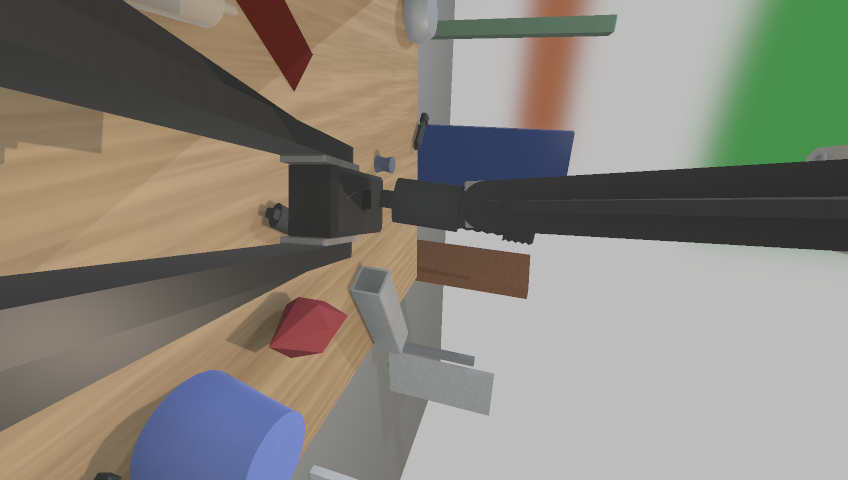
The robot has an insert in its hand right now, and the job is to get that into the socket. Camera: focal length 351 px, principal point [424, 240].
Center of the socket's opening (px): [366, 198]
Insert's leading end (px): [382, 198]
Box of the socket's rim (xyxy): [362, 188, 371, 208]
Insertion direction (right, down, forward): [-0.96, -0.05, 0.28]
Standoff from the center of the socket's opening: 4.8 mm
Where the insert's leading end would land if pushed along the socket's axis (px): [370, 197]
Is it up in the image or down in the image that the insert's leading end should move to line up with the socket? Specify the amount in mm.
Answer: Down, 0.3 mm
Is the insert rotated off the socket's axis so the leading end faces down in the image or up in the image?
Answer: Up
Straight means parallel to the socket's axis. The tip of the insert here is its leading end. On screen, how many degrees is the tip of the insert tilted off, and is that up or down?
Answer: 6°, up
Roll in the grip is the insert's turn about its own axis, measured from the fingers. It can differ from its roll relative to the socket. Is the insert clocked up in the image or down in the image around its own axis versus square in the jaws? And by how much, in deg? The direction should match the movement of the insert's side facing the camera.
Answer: Up, 5°
